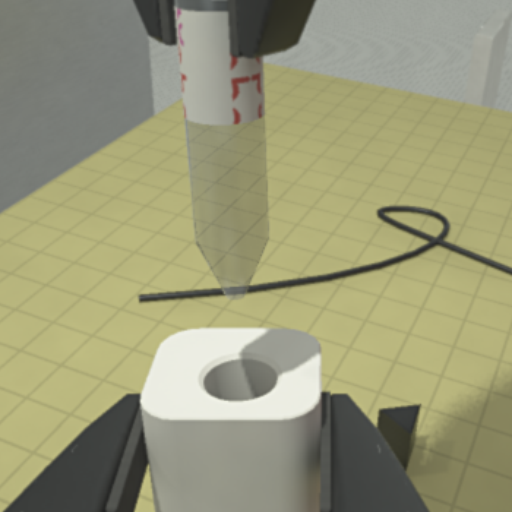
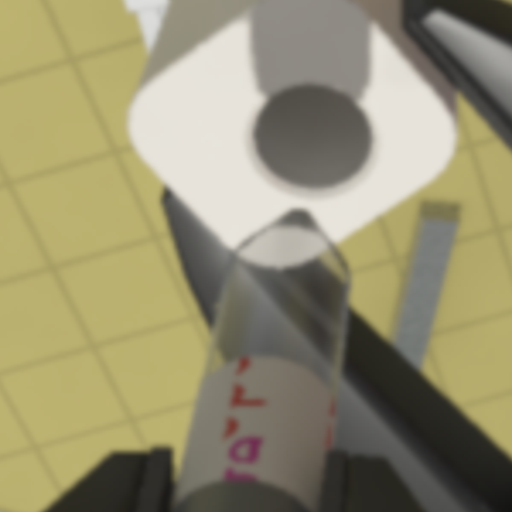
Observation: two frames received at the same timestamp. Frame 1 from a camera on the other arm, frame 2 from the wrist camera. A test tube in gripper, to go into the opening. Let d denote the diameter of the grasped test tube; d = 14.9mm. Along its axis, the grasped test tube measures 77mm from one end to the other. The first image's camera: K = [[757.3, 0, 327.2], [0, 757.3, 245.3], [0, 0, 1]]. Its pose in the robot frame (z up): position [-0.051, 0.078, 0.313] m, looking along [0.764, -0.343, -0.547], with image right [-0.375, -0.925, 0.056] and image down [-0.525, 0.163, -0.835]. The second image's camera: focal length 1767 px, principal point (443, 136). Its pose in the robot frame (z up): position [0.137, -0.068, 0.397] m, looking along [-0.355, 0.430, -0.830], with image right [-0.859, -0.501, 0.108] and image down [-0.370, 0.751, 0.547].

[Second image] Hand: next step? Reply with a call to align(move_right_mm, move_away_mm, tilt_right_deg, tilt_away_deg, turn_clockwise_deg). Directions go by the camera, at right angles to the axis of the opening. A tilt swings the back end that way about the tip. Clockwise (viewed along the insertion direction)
align(0.0, 0.0, 0, 0, 0)
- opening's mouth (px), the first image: (240, 375)
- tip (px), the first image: (235, 295)
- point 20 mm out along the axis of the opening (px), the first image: (235, 295)
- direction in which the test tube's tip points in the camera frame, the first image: [0.00, 0.90, 0.43]
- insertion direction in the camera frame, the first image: [0.00, 0.90, 0.43]
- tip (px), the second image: (298, 220)
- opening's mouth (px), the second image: (312, 141)
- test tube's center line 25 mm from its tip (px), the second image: (278, 337)
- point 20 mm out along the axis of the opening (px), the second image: (298, 220)
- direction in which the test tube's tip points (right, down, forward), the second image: [0.02, -0.49, 0.87]
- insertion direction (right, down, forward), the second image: [0.02, -0.49, 0.87]
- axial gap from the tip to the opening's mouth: 20 mm
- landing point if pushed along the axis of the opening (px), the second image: (312, 141)
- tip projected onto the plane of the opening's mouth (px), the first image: (240, 375)
